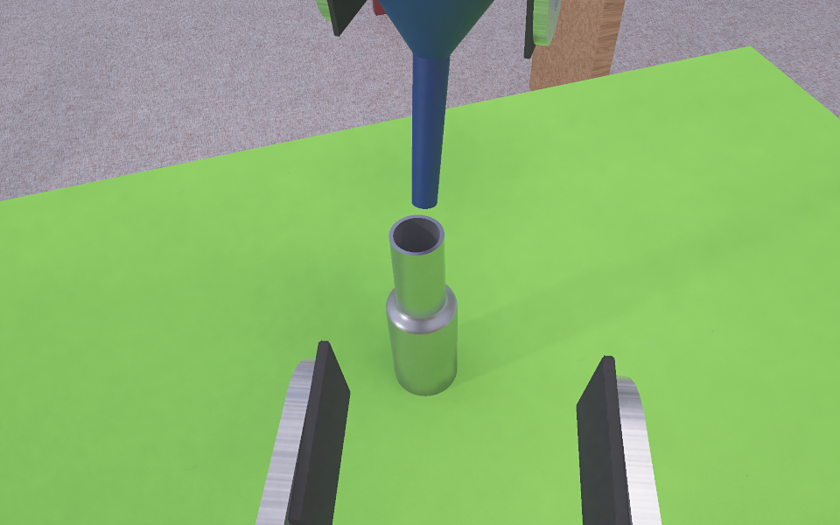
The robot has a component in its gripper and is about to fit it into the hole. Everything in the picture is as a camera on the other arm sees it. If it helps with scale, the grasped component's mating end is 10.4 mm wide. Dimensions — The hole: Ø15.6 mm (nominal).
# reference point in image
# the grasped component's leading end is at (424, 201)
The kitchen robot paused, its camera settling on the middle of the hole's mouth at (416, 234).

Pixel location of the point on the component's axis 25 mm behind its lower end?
(427, 130)
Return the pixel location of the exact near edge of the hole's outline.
(417, 252)
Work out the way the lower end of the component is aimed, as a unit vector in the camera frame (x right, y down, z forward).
[-0.04, 0.79, 0.62]
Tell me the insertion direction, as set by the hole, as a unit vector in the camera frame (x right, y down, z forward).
[0.04, 0.65, 0.76]
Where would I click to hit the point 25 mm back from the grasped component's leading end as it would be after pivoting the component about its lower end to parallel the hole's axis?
(421, 139)
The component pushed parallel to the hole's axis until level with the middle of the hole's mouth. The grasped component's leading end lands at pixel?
(425, 225)
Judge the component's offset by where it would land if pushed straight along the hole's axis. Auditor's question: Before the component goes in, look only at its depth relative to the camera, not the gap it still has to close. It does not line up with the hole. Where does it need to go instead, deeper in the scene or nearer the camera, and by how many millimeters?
Nearer the camera, 3.8 mm
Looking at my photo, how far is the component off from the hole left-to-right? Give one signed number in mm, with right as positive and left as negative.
+3.2 mm
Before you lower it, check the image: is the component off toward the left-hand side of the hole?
No
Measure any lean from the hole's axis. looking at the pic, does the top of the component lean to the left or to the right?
right
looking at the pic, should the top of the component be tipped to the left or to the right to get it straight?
left
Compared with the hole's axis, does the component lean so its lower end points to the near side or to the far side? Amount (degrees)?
11° to the near side
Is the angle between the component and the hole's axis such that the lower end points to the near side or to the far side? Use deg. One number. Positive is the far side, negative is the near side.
-11
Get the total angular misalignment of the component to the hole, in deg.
12
